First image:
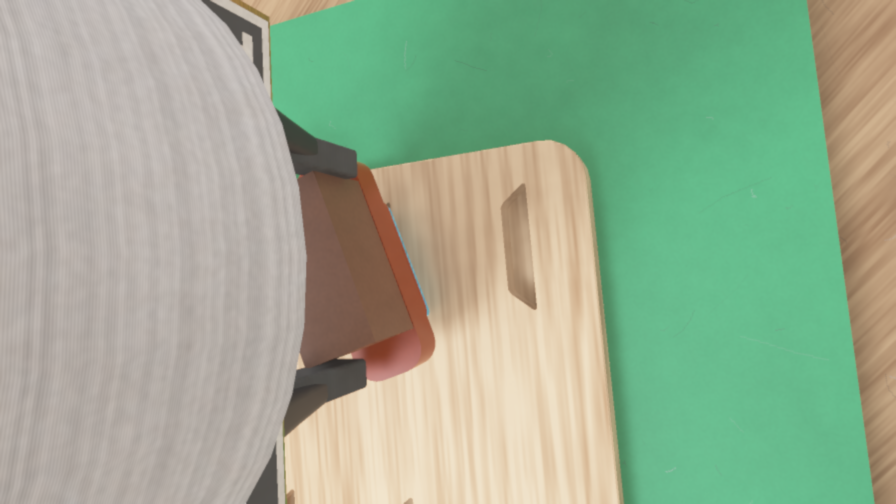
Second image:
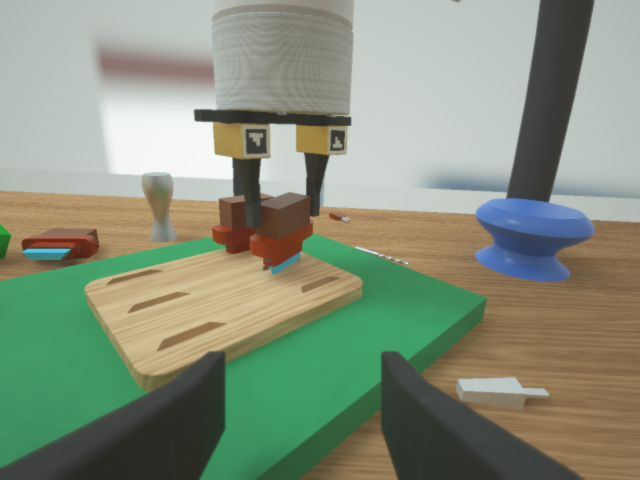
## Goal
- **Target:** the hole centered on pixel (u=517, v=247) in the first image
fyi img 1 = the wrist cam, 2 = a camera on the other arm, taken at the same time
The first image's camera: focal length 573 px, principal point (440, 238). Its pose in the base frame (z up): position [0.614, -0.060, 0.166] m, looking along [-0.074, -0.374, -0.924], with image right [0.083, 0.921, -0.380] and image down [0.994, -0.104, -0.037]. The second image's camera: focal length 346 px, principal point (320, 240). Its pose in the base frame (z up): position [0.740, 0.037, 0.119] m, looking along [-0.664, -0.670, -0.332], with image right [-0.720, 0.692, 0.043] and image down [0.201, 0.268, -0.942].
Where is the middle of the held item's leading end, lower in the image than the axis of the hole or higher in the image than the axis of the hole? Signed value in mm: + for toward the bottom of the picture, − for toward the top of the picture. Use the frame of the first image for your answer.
+5.2
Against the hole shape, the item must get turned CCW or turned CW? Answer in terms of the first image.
CW
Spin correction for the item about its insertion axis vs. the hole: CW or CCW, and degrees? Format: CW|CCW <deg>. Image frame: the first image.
CW 17
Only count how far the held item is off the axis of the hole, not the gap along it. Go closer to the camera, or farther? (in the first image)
Closer.
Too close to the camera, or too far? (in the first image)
Too far.
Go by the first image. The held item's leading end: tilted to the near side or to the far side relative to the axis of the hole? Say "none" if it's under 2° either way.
far side
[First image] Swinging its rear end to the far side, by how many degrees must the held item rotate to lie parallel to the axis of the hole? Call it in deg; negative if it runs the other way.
+3
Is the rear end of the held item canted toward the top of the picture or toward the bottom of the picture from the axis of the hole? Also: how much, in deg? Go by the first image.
down, 1°
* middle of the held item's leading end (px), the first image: (399, 264)
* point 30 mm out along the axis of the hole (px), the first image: (480, 243)
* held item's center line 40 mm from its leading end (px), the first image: (322, 269)
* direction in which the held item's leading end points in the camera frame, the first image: [0.33, 0.01, 0.94]
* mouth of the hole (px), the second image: (319, 283)
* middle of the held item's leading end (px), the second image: (283, 265)
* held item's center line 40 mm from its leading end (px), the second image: (284, 207)
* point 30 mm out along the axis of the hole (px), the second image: (321, 236)
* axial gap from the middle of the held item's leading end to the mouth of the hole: 0.9 mm
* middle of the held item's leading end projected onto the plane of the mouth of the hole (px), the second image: (283, 266)
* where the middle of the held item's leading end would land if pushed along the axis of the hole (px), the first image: (401, 263)
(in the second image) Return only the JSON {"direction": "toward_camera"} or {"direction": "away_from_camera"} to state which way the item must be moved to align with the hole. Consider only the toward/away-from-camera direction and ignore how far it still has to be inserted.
{"direction": "toward_camera"}
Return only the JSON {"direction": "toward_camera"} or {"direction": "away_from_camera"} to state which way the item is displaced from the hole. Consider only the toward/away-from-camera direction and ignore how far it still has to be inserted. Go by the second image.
{"direction": "away_from_camera"}
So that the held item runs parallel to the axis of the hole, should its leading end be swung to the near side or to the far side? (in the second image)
near side
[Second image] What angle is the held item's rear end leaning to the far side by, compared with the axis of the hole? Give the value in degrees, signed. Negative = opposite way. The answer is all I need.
-3
